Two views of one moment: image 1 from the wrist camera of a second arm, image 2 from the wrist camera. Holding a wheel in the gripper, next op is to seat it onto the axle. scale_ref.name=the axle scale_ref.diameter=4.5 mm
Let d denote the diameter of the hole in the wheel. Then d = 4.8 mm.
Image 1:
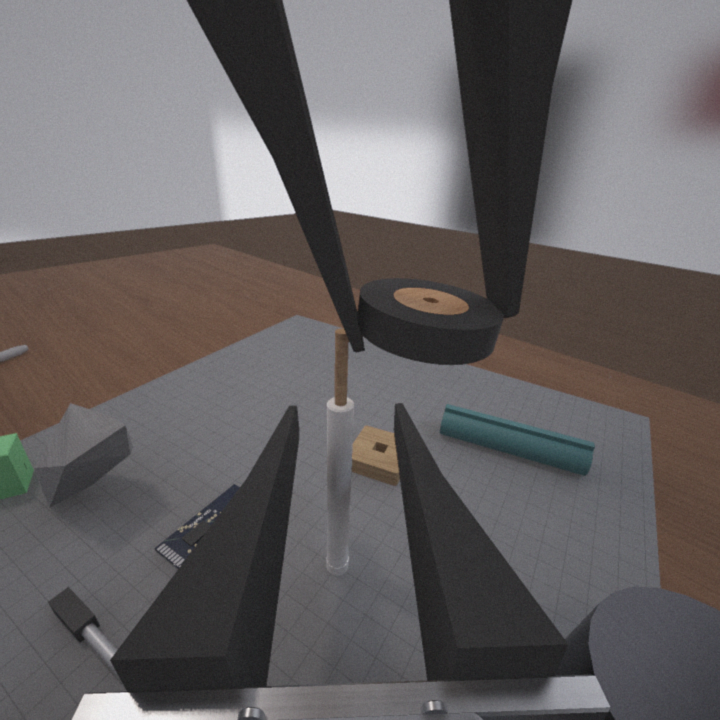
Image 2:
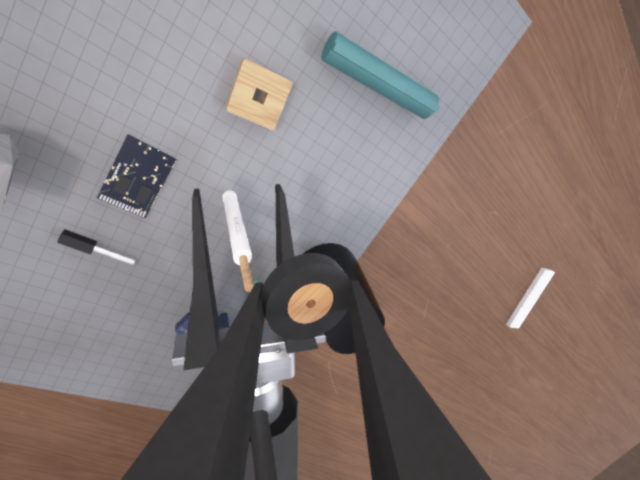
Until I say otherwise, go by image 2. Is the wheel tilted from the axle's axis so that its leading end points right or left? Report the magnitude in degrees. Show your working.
Leading end at [303, 290]
10 mm back along its center line: [310, 302]
If it were straight, that would be at [308, 303]
The difference has a component of 1.8 px right
At about 2.16 px/mm, that's 1.8 / 2.16 = 0.8 mm
Its rear end leans asin(0.8 / 10) = 5° that way, so its leading end points left
Answer: left, 5 degrees
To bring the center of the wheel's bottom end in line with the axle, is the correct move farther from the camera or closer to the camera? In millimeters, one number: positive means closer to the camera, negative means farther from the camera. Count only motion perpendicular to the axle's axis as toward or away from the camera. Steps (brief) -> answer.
Image 2: leading end at [303, 290], axle at [249, 287]
Image 1: leading end at [423, 332], axle at [342, 331]
Let g be the gap along the axis, d the offset away from image 2's camera, and s the offset to the right in image 2
s ≈ 23.6 mm
In image 2 it looks 7.5 mm out along the axis: 0.58 g + 0.81 d - 0.09 s = 7.5
In image 1 it looks 0.1 mm out along the axis: 0.91 g - 0.4 d + 0.09 s = 0.1
Solving: g = 2.3 mm, d = 10.2 mm
Answer: 10.2
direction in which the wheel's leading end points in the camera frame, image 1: [-0.12, 0.88, 0.46]
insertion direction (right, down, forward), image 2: [-0.29, -0.46, 0.84]
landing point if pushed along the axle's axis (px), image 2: [302, 288]
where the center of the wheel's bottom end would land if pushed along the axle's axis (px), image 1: [422, 339]
